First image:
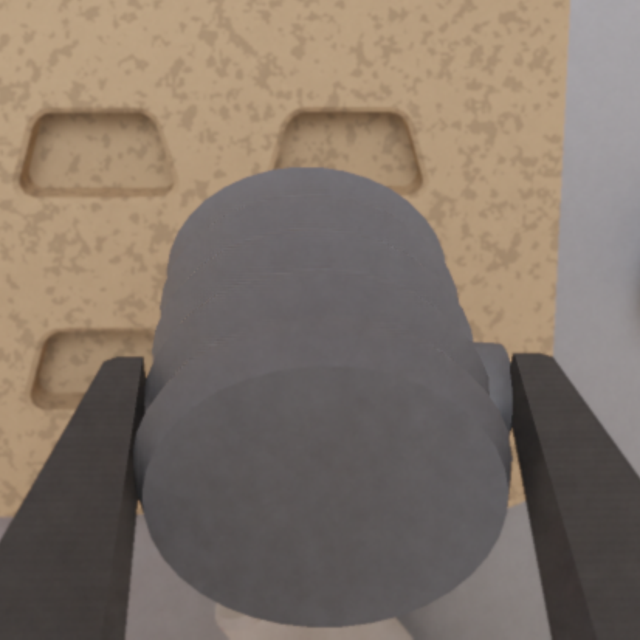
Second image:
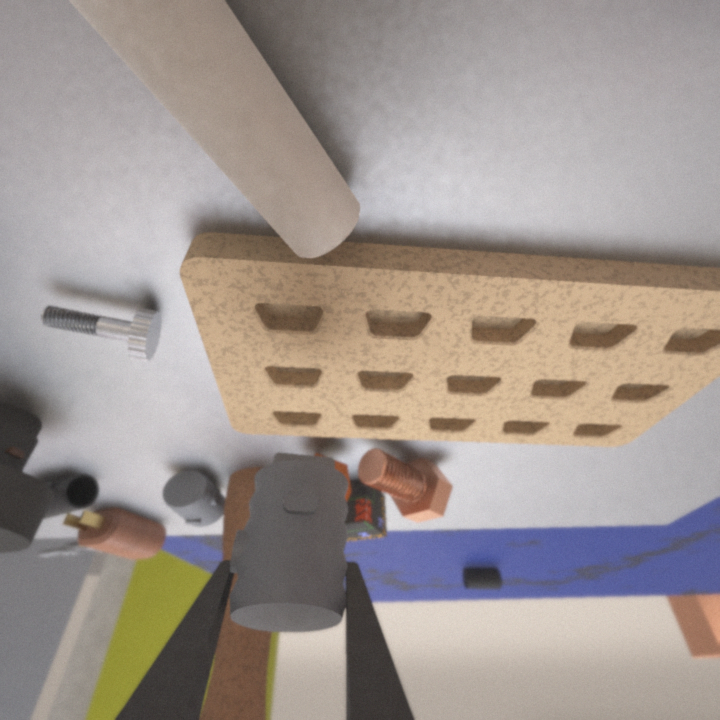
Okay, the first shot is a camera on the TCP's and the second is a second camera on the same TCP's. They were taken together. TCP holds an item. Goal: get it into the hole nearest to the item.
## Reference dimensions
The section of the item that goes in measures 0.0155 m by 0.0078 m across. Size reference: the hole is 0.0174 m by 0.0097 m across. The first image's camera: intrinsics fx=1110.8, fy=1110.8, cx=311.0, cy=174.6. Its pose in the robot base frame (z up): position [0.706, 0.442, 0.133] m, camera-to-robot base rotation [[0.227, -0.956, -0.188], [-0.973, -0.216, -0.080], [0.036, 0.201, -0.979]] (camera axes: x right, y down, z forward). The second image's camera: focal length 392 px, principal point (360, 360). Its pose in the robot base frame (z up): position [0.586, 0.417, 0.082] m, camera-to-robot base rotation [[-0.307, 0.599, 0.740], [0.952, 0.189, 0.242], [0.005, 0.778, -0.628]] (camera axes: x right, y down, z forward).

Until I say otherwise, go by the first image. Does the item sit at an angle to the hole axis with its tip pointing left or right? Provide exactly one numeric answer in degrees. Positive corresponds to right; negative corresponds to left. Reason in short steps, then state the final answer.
Tip at (305, 249)
30 mm back along its center line: (322, 453)
If it were straight, that would be at (320, 380)
The difference has a component of 2.9 px right
At about 16.2 px/mm, that's 2.9 / 16.2 = 0.2 mm
Its tail end leans asin(0.2 / 30) = 0° that way
=> 0
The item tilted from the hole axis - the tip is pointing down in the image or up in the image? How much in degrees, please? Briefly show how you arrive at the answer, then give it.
Tip at (305, 249)
30 mm back along its center line: (322, 453)
If it were straight, that would be at (320, 380)
The difference has a component of 74.9 px down in the image
At about 15.17 px/mm, that's 74.9 / 15.17 = 4.9 mm
Its tail end leans asin(4.9 / 30) = 9° that way, so its tip points up in the image
=> up, 9°
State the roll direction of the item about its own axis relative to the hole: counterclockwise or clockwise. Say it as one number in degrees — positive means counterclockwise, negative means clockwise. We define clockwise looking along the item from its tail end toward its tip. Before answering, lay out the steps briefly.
Across its tip, its midline runs from (222, 243) to (386, 256)
Matched to the hole, that would run from (222, 250) to (387, 249)
So it's rolled about 5° clockwise
=> -5
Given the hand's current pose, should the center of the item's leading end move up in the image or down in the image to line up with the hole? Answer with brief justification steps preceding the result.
Tip at (305, 249), hole at (347, 155)
Gap along the axis ≈ 29.3 mm
Pushed straight in, it lands at (297, 180)
Its miss has a component of 25.3 px down in the image
Scale that way ≈ 8.67 px/mm
Offset = 25.3 / 8.67 = 2.9 mm
=> up
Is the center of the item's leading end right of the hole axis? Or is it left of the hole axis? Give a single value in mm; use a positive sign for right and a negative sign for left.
-5.7
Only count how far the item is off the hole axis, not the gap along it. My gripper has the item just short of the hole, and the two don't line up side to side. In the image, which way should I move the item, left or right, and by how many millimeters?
Right, 5.7 mm
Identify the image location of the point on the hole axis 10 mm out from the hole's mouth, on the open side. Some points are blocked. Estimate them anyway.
(353, 172)
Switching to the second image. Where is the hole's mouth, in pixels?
(294, 377)
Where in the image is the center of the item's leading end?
(304, 463)
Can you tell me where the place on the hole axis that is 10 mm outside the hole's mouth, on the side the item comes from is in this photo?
(290, 405)
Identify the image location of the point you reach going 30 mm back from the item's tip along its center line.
(290, 590)
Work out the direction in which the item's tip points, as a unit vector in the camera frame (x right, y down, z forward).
[-0.01, -0.66, 0.75]
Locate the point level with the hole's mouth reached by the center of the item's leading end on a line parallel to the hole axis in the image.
(312, 373)
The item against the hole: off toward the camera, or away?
toward the camera
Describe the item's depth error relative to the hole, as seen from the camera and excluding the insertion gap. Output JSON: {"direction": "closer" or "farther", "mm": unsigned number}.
{"direction": "closer", "mm": 3.4}
